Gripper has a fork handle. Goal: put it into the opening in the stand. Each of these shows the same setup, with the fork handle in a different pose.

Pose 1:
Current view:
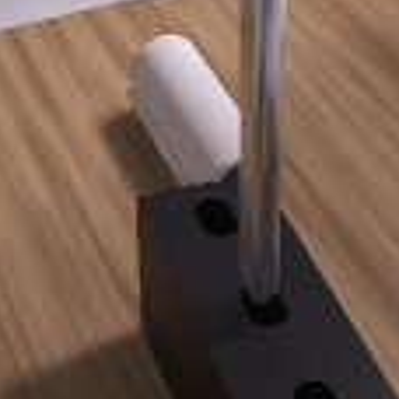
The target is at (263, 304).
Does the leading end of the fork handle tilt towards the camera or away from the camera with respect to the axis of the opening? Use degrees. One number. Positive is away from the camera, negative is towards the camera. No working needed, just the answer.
-6
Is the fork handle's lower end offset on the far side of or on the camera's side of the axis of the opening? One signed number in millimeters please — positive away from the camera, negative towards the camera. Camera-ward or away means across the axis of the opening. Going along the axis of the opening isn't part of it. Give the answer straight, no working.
-0.4
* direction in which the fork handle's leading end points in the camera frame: [0.11, 0.76, 0.65]

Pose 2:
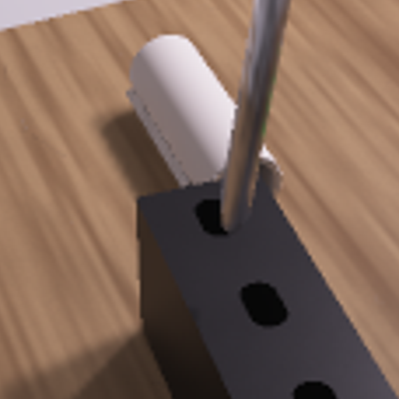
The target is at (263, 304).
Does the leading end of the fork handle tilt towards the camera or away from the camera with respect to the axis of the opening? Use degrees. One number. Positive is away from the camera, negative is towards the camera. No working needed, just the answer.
-6
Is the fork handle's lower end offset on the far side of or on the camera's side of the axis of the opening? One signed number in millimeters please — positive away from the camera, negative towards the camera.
8.1
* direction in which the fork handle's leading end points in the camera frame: [-0.05, 0.74, 0.67]
